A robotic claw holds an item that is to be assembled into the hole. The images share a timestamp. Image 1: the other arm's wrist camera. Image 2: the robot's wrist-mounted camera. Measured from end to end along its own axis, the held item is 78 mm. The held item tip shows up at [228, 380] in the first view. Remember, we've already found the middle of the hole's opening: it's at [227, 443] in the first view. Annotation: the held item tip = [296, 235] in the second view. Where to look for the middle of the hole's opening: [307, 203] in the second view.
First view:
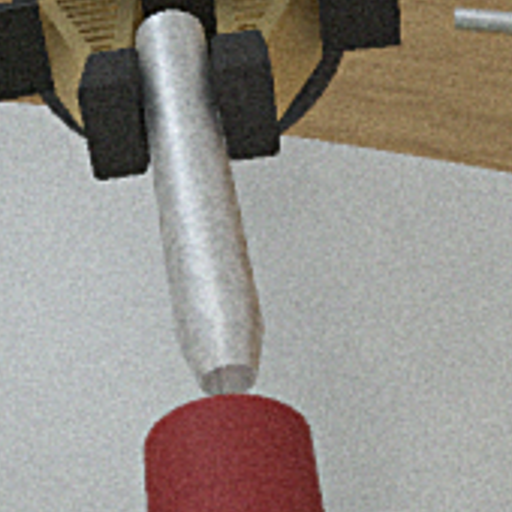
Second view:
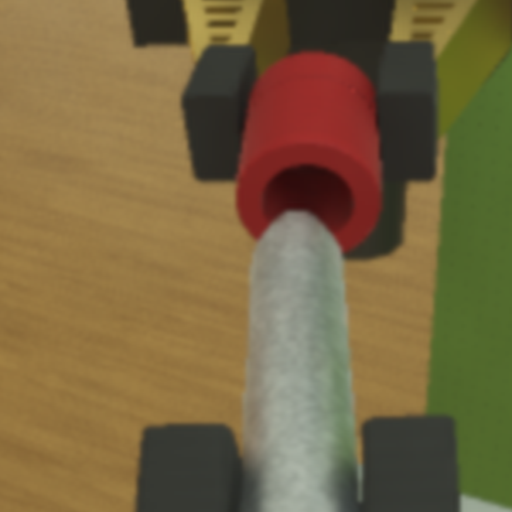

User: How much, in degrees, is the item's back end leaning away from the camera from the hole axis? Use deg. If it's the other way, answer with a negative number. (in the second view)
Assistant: -7
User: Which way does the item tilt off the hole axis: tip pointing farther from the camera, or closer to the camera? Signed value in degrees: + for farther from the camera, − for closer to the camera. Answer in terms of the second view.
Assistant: 7
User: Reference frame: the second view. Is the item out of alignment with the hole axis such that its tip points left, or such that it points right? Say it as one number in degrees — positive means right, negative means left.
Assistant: -2
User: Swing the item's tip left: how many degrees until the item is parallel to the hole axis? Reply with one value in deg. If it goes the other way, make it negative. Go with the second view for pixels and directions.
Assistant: -2
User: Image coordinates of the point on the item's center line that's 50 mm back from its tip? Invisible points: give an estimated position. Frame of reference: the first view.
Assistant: [185, 136]
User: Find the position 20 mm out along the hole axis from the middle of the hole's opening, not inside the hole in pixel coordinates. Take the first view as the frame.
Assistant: [216, 333]
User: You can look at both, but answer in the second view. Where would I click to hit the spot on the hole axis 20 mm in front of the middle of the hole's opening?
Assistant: [302, 282]
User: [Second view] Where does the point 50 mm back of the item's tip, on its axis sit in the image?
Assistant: [299, 451]
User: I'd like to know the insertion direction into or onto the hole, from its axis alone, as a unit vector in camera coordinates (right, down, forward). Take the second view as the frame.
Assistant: [-0.01, -0.64, 0.77]
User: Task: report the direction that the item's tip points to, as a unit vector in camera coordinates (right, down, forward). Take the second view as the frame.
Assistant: [-0.06, -0.54, 0.84]
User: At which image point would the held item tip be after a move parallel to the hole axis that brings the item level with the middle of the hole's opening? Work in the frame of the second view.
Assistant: [299, 198]
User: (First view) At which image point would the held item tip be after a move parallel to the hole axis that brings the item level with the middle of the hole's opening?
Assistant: [235, 437]
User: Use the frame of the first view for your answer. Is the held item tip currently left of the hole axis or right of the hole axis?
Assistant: Right
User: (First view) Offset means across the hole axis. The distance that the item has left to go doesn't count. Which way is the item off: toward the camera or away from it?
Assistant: Toward the camera, 1 mm.
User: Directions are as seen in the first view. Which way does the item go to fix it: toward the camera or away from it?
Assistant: Away from the camera, 1 mm.
